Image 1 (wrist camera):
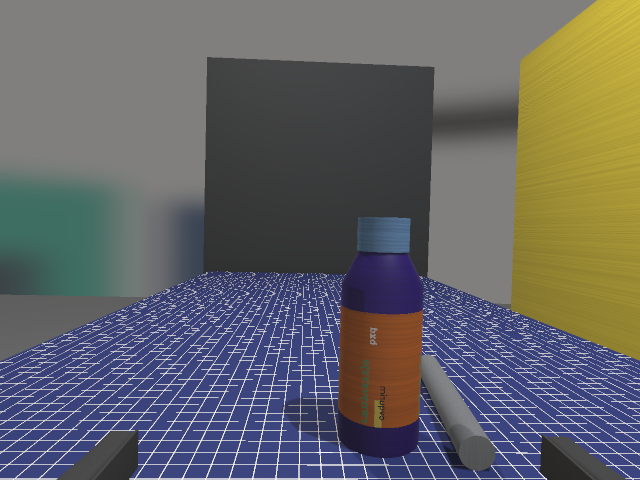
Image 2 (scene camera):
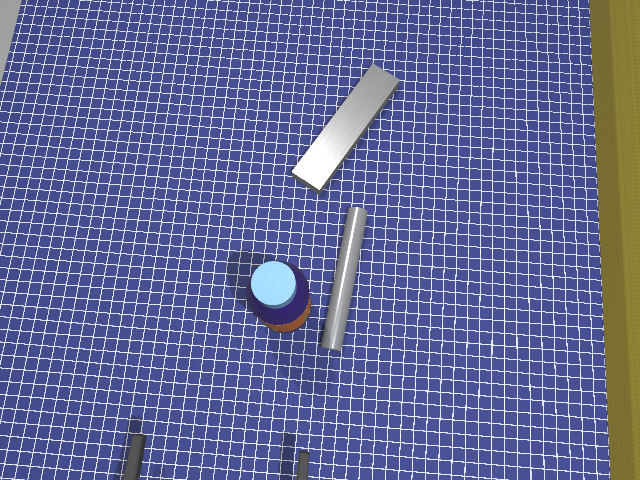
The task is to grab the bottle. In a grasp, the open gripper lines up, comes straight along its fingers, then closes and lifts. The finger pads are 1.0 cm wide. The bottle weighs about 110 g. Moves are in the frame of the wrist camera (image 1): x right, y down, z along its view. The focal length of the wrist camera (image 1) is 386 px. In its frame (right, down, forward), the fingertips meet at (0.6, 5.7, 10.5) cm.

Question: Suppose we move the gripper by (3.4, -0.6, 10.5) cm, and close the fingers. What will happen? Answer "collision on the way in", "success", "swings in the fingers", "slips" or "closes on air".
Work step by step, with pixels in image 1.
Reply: Open fingertips: (293, 331) and (493, 334)
Their height above the table: 5.6 cm
Way in: clear.
The fingers overlap it by 2.1 cm from their tips.
Width at the pads: 4.3 cm
Once gripped, the pads press on it about 5° from head-on.
Weight: about 110 g
Center of mass: (380, 340)
The pads can hold that.
Answer: success
